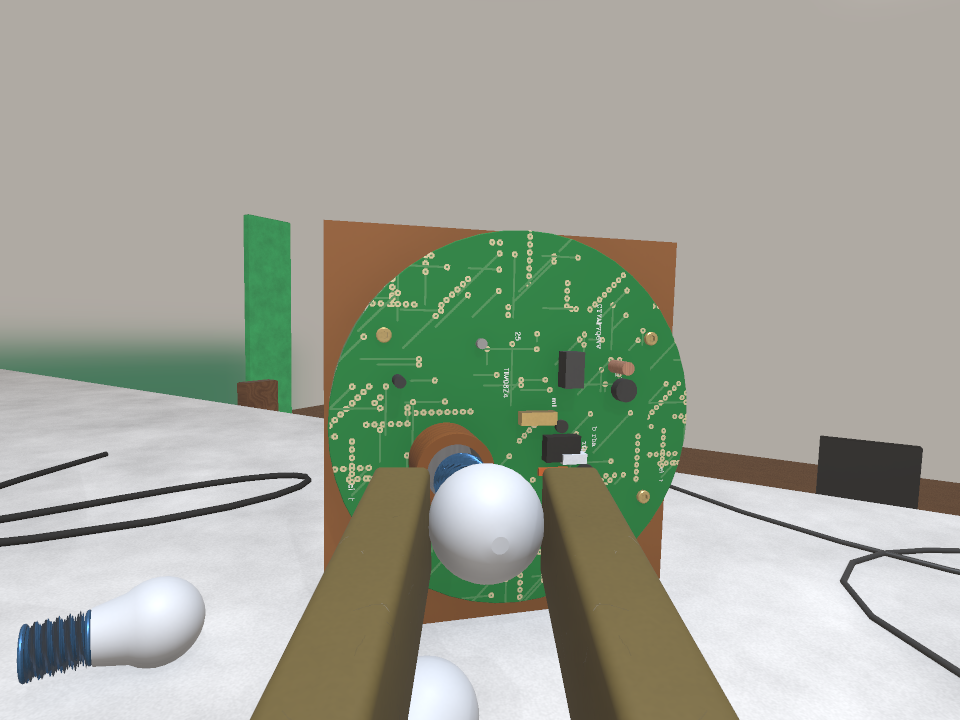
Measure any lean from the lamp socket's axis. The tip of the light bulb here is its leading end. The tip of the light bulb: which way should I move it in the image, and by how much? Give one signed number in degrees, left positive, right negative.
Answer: 3°
